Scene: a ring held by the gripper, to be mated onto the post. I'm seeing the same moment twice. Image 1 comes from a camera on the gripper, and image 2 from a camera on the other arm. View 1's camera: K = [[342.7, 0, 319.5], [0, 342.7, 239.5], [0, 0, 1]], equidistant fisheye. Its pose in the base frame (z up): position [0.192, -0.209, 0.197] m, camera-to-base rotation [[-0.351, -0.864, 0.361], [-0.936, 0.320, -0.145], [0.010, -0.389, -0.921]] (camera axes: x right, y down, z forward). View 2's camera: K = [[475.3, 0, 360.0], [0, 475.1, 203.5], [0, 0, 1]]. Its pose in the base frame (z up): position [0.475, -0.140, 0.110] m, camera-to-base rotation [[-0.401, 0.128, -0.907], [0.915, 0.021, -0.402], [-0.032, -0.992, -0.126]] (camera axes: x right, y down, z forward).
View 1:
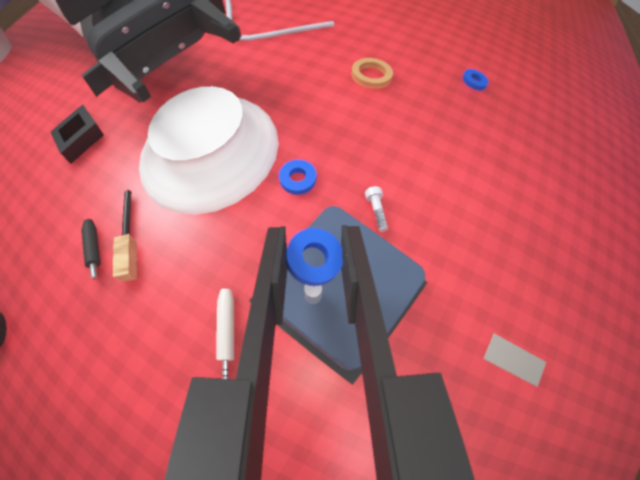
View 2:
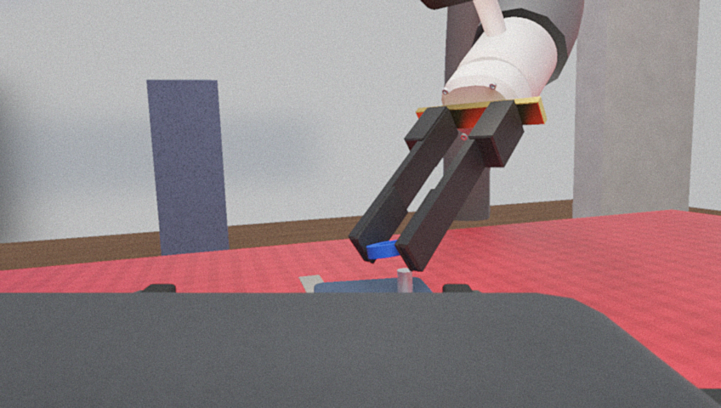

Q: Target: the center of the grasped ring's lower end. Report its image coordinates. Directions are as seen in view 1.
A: [312, 259]

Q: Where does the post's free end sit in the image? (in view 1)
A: [313, 288]

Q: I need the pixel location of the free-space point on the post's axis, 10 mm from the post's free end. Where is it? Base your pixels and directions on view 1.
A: [312, 282]

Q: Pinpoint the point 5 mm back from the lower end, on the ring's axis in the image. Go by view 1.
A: [314, 255]

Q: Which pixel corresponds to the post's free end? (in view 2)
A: [404, 270]

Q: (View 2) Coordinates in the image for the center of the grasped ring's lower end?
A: [391, 254]

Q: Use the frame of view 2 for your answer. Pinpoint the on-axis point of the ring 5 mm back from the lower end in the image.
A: [390, 245]

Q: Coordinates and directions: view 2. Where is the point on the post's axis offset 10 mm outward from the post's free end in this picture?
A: [404, 252]

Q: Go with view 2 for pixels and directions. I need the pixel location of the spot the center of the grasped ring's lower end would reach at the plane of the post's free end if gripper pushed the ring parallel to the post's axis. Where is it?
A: [392, 274]

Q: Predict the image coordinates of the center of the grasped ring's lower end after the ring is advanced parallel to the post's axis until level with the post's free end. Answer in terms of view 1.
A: [313, 267]

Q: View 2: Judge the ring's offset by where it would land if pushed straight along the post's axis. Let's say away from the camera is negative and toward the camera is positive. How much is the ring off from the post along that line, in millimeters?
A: +8.2 mm

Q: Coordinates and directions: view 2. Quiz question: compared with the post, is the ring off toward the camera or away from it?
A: Toward it

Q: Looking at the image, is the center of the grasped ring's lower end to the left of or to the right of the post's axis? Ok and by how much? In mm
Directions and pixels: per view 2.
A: 6.8 mm left

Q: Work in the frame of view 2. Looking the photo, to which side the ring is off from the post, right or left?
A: Left

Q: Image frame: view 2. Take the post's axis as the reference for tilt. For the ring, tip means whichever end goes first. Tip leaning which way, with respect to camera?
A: Toward the camera.

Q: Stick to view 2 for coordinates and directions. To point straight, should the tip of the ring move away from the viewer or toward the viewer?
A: away

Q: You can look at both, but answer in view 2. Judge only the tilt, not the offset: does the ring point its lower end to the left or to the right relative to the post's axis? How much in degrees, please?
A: 9° right

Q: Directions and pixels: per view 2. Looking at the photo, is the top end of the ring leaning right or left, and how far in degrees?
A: Left, 9°
